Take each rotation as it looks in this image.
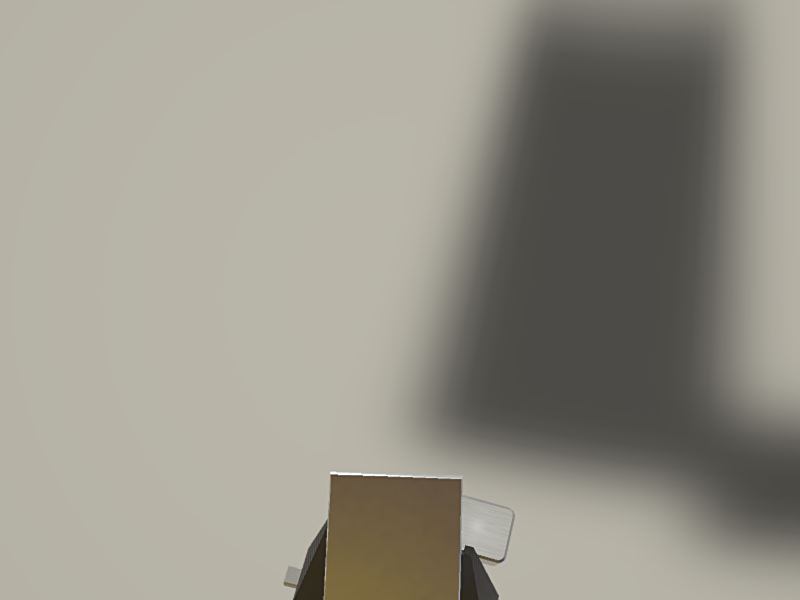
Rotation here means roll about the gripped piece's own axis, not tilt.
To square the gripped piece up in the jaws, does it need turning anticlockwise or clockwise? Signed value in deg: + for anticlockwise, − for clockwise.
-11
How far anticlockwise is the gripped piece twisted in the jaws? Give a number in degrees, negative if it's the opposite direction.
11
